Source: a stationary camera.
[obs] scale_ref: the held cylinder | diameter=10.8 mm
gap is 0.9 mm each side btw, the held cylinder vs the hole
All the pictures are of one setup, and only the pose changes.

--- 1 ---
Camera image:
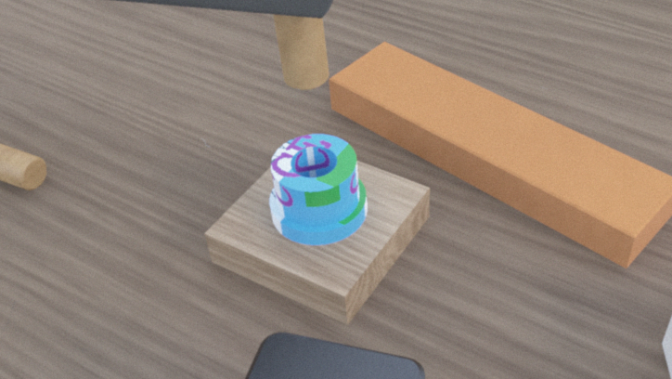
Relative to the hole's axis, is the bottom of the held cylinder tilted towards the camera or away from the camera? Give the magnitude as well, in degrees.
0 degrees
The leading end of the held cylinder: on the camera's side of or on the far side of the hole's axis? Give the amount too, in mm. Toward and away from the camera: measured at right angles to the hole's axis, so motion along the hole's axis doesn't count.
Camera's side, 2.7 mm
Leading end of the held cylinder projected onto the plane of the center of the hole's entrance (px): (317, 168)

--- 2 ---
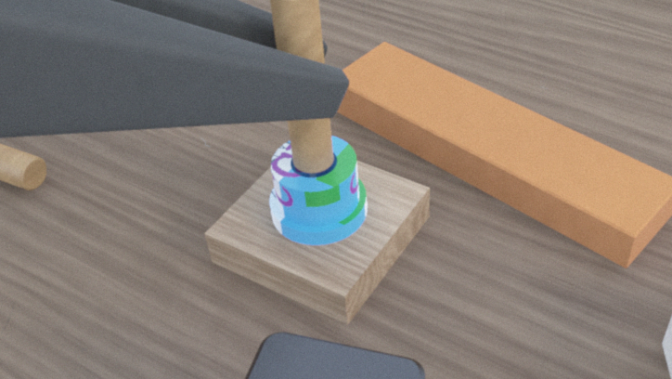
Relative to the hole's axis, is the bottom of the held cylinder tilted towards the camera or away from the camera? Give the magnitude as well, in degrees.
0 degrees
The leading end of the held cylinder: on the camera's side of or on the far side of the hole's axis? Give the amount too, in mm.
0.0 mm
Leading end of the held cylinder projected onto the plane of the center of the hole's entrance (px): (313, 161)

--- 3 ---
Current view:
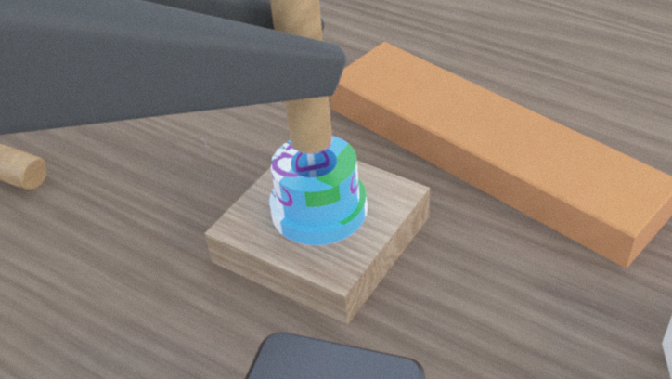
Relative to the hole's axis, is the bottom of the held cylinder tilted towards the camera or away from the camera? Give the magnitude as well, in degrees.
0 degrees
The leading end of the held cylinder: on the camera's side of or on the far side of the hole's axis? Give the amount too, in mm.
Camera's side, 0.3 mm
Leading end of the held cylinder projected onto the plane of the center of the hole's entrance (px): (314, 162)

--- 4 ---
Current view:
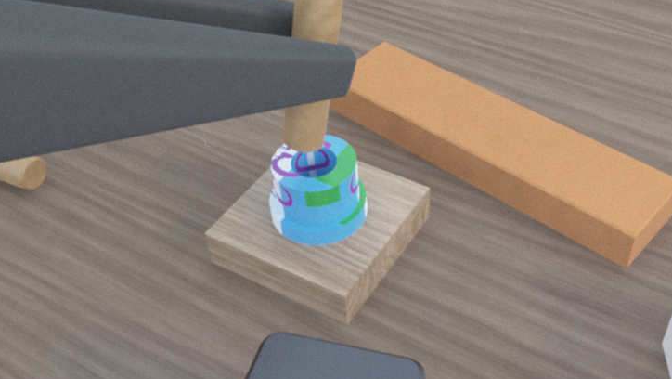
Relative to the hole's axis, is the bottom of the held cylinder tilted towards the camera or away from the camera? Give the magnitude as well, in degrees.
Towards, 3 degrees
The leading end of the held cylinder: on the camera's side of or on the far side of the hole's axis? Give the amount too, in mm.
Camera's side, 0.6 mm
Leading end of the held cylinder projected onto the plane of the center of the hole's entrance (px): (306, 164)

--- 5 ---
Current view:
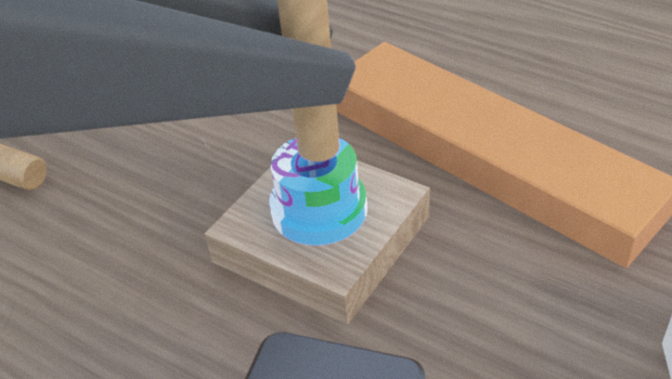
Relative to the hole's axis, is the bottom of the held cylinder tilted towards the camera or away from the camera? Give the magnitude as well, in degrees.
0 degrees
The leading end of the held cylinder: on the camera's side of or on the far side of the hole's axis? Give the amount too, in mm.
Camera's side, 3.2 mm
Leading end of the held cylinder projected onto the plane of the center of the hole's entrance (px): (321, 169)

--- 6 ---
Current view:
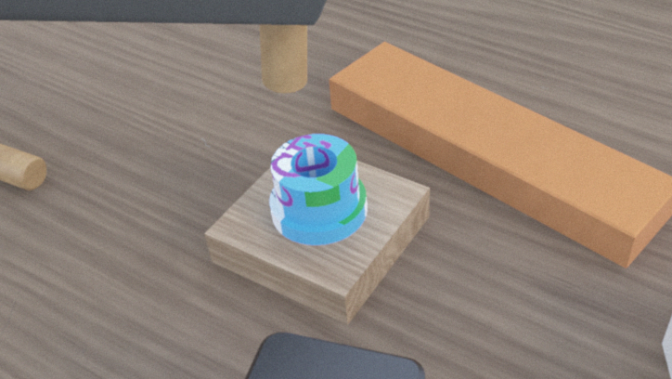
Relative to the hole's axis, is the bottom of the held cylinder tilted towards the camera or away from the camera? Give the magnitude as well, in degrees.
0 degrees
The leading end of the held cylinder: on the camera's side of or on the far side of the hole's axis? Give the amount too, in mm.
Camera's side, 1.0 mm
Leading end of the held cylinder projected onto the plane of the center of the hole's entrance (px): (296, 166)

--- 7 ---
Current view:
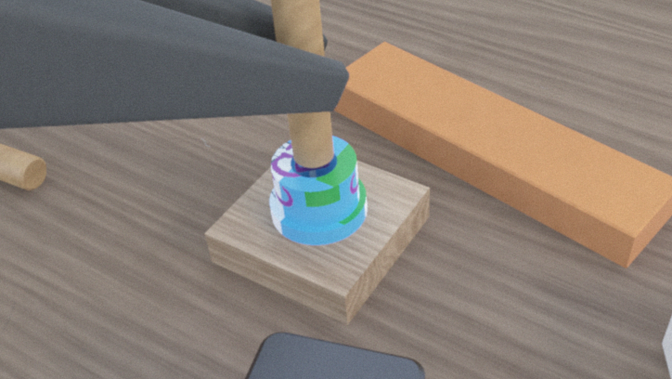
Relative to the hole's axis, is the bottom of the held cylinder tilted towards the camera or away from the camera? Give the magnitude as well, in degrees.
0 degrees
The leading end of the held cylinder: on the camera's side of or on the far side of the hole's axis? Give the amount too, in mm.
0.0 mm
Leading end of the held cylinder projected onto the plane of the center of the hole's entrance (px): (314, 161)

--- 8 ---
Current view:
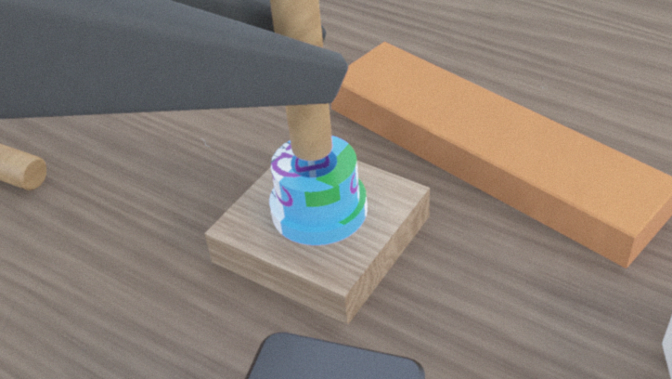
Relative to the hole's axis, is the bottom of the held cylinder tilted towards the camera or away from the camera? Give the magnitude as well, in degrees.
0 degrees
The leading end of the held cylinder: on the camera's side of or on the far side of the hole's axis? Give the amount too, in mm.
0.0 mm
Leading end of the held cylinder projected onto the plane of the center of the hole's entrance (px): (313, 161)
